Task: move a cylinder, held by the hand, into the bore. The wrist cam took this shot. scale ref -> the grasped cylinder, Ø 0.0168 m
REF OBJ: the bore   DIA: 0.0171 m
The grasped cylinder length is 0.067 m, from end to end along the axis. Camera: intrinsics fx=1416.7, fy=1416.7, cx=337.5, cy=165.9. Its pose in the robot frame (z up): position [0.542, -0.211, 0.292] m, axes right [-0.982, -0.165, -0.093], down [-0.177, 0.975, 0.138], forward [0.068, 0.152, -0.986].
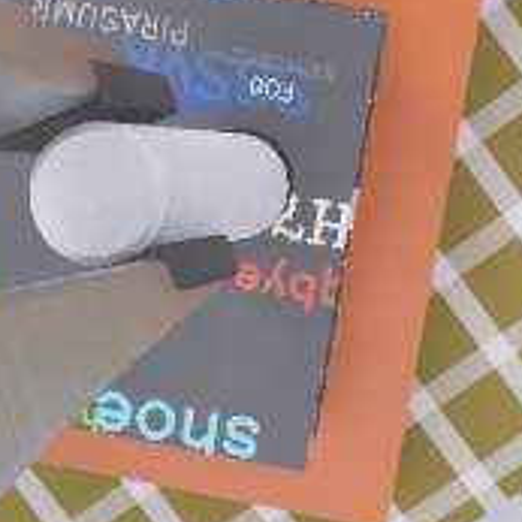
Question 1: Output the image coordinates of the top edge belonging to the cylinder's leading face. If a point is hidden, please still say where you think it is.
(239, 141)
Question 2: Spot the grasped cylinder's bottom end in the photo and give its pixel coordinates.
(238, 186)
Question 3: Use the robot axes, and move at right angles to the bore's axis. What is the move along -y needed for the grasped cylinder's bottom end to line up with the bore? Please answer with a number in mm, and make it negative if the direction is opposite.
0
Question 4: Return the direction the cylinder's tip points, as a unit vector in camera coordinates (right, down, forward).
[0.18, 0.00, 0.98]
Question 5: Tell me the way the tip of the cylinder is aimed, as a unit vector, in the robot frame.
[-0.11, 0.12, -0.99]
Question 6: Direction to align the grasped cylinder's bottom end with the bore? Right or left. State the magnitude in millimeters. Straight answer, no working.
1 mm left
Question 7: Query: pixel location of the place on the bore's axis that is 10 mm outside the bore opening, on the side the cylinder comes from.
(233, 187)
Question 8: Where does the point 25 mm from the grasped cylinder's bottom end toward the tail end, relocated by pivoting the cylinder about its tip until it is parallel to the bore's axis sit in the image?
(210, 212)
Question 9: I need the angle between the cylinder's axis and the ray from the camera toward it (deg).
14
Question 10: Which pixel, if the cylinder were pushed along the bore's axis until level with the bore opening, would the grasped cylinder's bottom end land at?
(247, 177)
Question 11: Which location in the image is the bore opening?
(243, 178)
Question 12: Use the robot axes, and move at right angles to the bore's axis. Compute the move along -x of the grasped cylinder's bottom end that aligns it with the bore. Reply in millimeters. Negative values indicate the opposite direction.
-1
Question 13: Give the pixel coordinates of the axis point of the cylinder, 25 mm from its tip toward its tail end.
(196, 188)
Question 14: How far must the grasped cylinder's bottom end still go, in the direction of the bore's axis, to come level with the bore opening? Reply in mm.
Unclear when looking along the axis: probably 1 to 26 mm. A side view would help.
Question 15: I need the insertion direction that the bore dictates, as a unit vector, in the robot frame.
[0.00, 0.00, -1.00]
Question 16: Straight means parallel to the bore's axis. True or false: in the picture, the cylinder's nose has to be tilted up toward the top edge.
True
